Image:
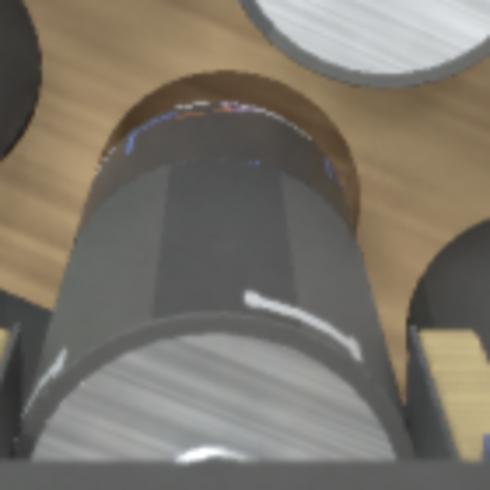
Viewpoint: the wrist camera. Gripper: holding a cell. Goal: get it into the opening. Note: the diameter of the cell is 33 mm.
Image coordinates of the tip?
(216, 230)
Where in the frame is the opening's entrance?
(226, 200)
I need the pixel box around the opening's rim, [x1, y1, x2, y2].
[93, 70, 360, 324]
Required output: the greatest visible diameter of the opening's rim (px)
267 px
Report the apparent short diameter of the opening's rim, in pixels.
252 px
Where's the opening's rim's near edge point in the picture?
(248, 72)
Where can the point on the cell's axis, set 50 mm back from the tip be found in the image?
(214, 438)
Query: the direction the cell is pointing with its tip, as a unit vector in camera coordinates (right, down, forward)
[-0.02, -0.22, 0.98]
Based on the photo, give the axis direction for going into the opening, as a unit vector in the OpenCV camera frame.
[0.04, -0.21, 0.98]
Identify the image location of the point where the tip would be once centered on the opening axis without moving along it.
(223, 221)
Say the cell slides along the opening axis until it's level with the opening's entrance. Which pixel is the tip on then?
(220, 208)
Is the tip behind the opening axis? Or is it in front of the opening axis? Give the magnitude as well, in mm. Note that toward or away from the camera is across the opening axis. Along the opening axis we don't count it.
Behind, 1 mm
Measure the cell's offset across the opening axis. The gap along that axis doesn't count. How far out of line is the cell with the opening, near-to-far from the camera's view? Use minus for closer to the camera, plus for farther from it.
+1 mm
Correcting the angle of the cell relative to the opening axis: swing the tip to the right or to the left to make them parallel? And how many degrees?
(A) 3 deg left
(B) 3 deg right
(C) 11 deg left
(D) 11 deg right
B
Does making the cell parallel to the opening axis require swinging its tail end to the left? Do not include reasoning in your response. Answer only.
Yes
